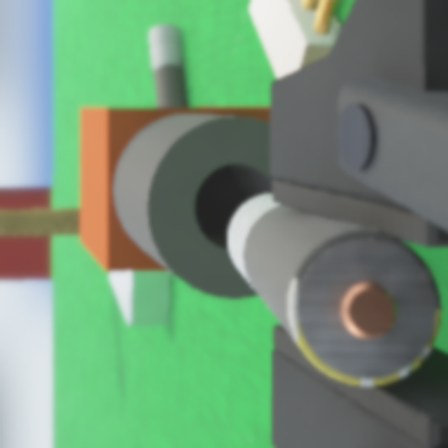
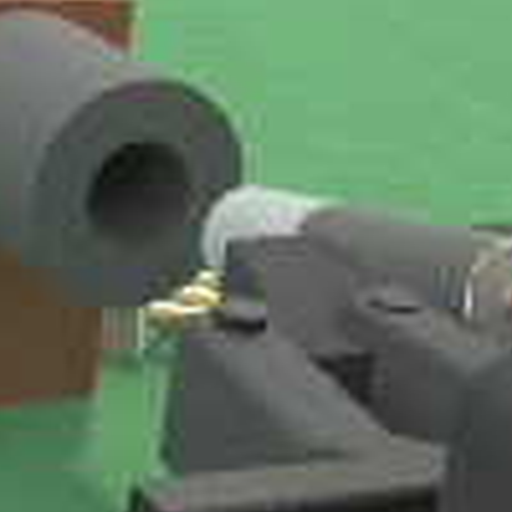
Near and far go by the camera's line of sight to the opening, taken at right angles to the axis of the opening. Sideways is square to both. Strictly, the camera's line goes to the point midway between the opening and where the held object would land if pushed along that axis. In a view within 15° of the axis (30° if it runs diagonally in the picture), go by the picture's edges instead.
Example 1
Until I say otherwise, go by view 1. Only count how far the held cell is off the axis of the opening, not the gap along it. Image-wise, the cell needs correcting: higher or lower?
Higher

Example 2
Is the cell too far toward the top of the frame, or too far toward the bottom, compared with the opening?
Too far toward the bottom

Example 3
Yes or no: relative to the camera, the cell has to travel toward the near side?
No

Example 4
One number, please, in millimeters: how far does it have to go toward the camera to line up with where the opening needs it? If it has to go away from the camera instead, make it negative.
-2.0 mm

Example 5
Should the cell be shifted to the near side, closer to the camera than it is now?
No

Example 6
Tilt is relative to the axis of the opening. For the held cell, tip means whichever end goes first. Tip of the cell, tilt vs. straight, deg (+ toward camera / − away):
-10°

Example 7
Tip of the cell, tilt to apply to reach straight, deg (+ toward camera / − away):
10°

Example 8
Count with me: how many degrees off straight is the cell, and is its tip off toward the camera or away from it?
10 degrees, away from the camera.
